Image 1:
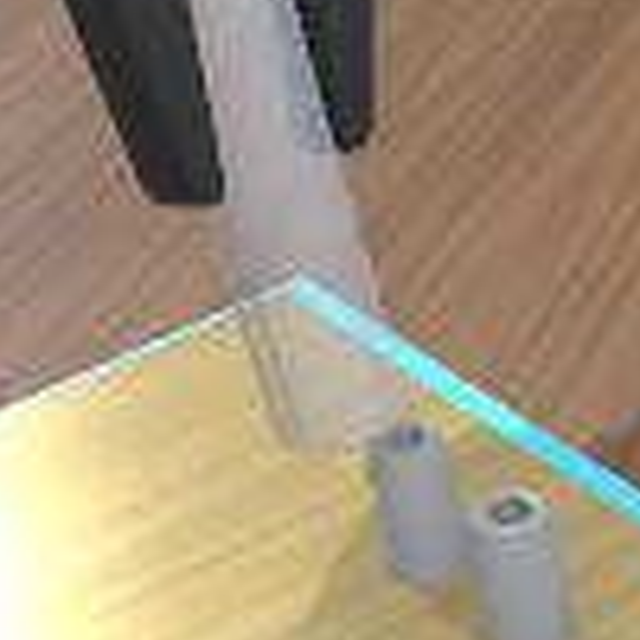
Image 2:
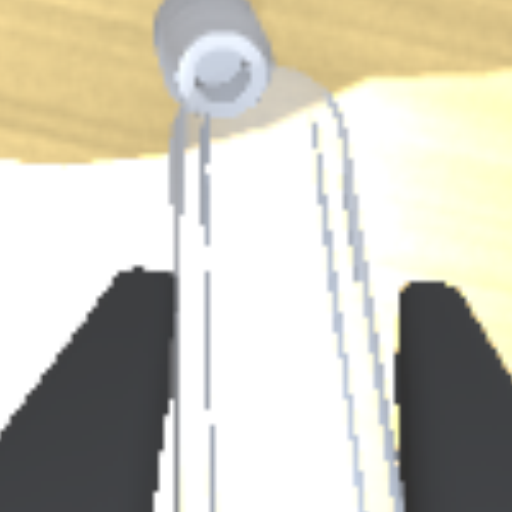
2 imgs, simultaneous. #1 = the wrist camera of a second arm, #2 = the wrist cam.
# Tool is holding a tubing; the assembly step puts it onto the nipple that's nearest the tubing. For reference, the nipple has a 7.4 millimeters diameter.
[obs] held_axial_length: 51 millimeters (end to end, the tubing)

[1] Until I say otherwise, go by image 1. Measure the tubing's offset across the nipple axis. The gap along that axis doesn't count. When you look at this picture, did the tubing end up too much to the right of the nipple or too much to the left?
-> left

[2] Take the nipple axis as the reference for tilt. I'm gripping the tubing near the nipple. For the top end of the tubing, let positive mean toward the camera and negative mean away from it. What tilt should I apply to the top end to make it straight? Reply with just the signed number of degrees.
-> 12

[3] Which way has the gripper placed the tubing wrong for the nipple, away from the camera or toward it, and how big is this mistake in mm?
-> Away from the camera, 1.6 mm.

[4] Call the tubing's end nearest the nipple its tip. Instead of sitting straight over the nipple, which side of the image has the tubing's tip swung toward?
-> Right

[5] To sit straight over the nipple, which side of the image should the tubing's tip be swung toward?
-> Left
